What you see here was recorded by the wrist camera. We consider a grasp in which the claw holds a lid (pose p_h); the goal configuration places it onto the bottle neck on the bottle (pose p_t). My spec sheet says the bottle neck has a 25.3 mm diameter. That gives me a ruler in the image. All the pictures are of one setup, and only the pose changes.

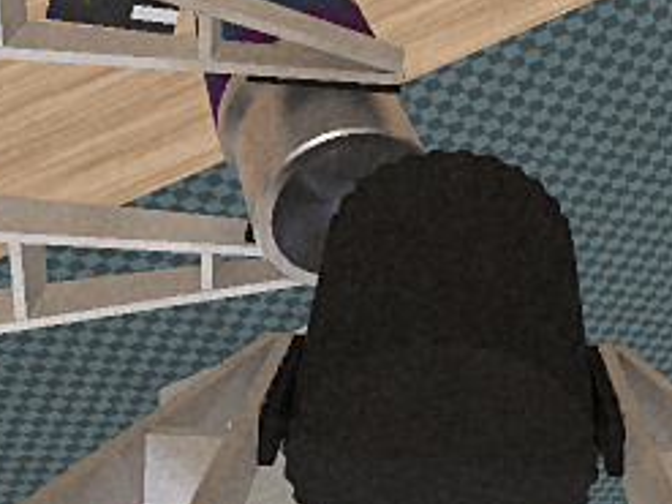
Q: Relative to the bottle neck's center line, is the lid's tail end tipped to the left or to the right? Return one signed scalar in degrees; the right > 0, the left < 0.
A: -19
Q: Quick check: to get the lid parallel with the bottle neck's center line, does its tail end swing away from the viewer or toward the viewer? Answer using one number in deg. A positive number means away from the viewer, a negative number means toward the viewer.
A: +6
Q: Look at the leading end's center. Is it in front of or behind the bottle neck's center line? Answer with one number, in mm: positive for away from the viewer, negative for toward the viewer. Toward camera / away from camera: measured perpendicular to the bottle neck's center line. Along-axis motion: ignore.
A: +3.2
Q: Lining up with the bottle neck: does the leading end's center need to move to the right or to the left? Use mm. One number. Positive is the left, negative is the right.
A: +9.6
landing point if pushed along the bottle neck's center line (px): [422, 197]

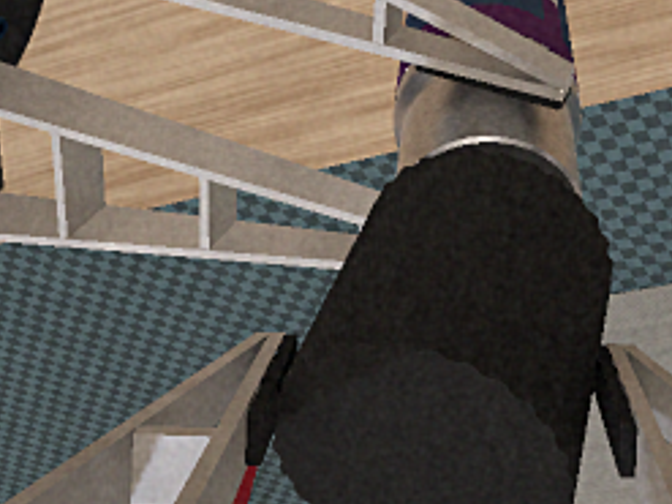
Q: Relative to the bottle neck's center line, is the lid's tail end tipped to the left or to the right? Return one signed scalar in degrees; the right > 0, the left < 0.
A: -13
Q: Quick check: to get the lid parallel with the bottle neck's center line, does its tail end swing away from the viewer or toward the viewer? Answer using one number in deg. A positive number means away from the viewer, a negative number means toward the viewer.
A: 0
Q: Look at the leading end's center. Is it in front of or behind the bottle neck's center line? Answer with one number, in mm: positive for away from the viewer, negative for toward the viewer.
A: +0.1
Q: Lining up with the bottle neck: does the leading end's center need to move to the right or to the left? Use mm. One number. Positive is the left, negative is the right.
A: 0.0
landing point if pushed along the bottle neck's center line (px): [488, 220]

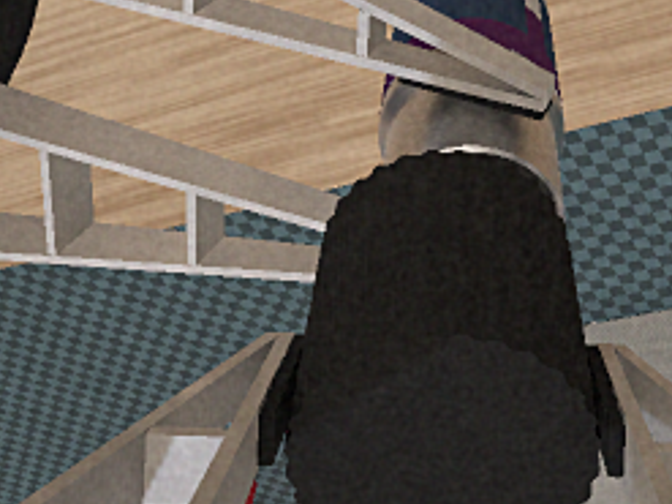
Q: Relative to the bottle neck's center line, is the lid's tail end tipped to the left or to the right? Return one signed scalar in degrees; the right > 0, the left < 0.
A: +1
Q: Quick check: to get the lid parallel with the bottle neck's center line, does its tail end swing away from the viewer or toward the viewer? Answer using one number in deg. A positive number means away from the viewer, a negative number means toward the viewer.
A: +1
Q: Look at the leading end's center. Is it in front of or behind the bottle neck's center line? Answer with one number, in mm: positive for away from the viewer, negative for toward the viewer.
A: -0.9
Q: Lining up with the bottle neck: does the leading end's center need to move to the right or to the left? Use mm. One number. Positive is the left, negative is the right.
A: -3.2
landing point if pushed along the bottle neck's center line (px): [447, 222]

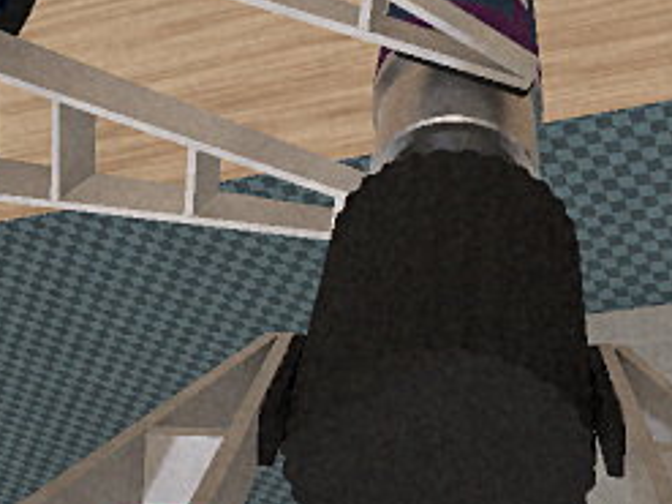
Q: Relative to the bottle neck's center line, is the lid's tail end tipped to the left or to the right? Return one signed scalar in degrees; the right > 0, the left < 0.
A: -2
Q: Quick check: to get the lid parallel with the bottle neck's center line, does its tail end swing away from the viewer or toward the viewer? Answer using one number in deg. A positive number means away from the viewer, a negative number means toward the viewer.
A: -1
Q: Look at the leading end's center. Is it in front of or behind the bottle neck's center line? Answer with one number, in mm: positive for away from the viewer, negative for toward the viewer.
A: -5.3
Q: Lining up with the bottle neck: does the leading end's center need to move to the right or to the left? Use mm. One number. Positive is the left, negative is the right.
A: +0.4
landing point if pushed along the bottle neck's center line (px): [458, 161]

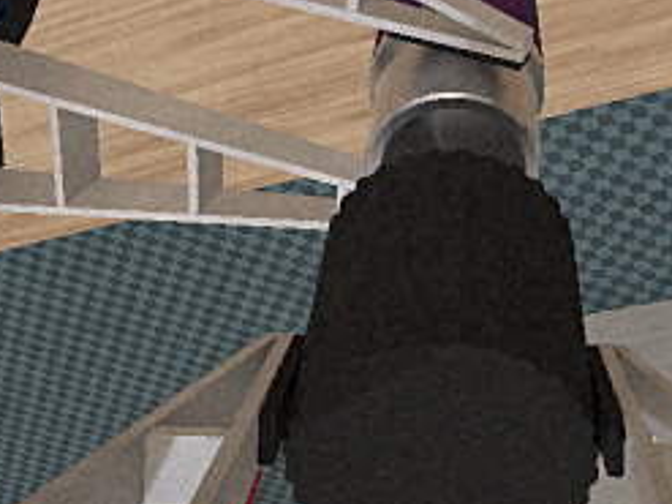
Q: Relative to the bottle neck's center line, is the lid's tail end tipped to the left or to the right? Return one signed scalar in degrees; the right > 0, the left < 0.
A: 0
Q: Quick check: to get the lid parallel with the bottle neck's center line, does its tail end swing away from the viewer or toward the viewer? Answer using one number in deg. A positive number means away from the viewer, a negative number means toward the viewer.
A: 0
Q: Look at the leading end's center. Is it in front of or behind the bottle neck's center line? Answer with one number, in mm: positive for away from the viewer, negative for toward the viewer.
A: 0.0
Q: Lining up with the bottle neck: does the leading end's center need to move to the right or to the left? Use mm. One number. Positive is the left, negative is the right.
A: 0.0
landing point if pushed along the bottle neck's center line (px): [453, 171]

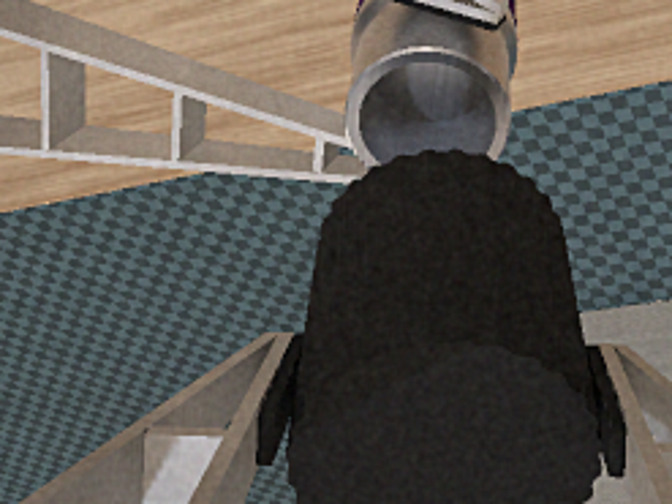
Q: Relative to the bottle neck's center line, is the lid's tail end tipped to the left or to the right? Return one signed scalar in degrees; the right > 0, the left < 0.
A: +3
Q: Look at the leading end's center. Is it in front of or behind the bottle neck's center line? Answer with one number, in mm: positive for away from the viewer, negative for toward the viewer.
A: +1.5
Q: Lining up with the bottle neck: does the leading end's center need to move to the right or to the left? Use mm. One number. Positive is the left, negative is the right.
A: +3.2
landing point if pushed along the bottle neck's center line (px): [448, 132]
